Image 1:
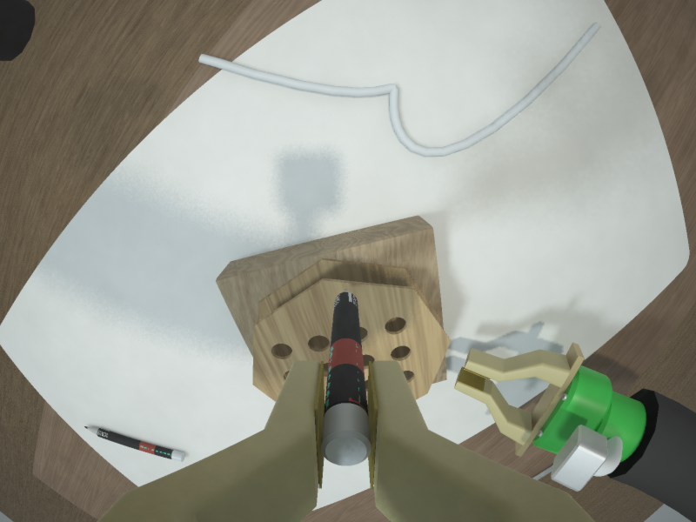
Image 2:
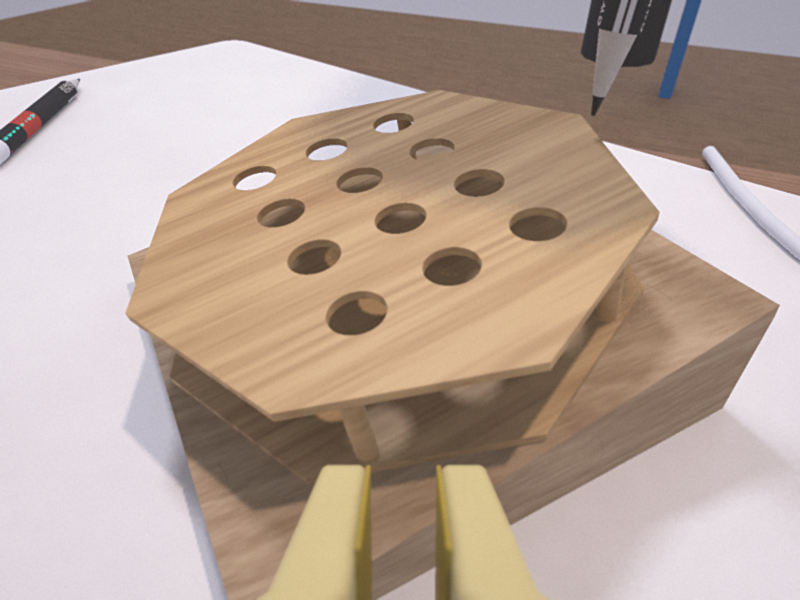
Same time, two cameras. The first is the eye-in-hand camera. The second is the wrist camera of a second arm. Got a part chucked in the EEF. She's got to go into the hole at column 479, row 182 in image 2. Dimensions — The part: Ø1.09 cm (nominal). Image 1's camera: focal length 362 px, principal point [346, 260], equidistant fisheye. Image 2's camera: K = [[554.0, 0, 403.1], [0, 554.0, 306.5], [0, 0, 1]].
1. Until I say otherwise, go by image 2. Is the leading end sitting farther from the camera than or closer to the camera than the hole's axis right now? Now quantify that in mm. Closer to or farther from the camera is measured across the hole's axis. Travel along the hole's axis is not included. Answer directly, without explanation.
Farther, 22.7 mm
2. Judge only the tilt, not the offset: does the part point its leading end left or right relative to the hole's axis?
Left
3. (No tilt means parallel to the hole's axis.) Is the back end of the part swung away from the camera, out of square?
Yes
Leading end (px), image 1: [346, 290]
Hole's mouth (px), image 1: [357, 335]
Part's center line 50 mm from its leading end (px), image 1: [346, 325]
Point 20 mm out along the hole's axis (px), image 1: [361, 358]
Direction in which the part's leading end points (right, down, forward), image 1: [0.00, -0.20, 0.98]
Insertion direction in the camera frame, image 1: [-0.08, -0.47, 0.88]
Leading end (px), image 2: [593, 115]
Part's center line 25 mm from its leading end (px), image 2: [623, 11]
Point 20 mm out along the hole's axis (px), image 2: [474, 109]
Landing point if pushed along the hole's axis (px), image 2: [591, 134]
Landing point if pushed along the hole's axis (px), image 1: [345, 284]
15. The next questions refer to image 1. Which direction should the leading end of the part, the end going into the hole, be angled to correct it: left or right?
left
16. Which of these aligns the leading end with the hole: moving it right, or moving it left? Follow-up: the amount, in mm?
Right, 2.1 mm
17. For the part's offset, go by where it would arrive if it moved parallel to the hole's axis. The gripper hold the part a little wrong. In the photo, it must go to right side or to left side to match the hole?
Right side
